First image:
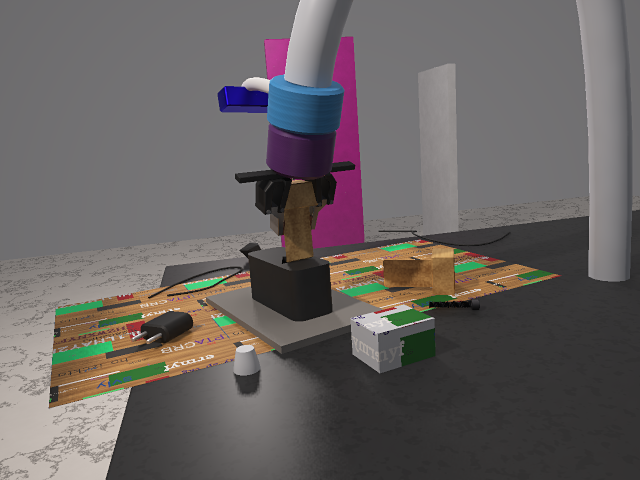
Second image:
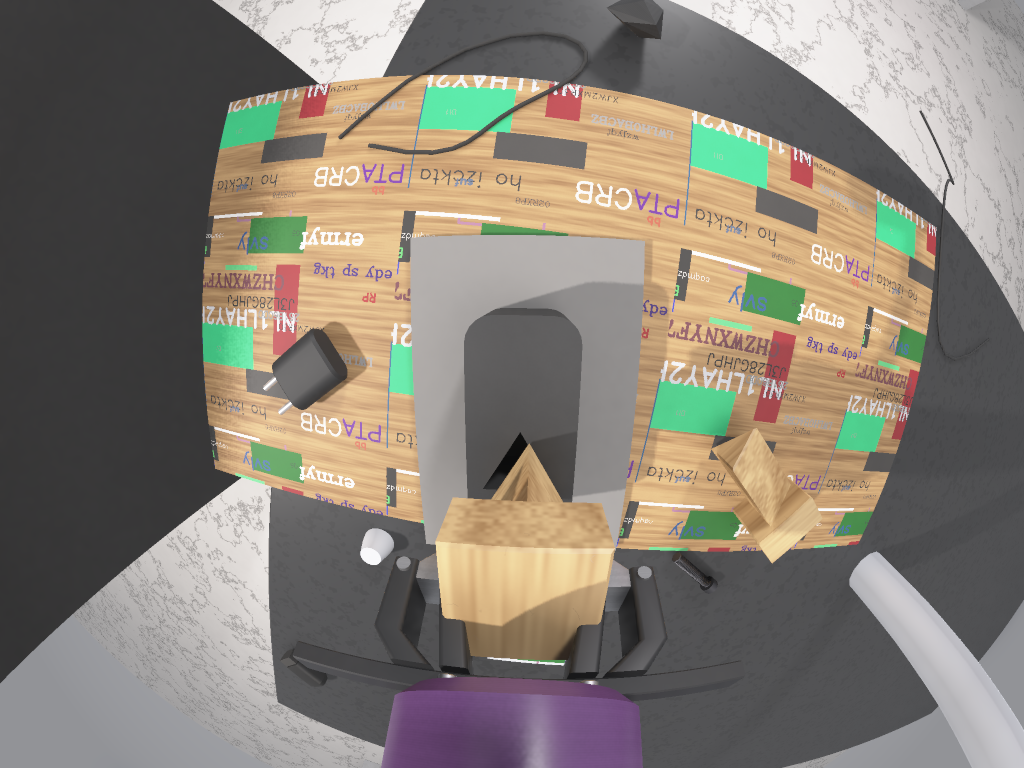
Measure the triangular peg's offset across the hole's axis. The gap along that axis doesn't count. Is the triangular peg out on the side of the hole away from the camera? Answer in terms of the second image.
Yes

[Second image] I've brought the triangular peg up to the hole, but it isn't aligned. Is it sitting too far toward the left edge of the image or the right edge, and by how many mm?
The right edge, 4.0 mm
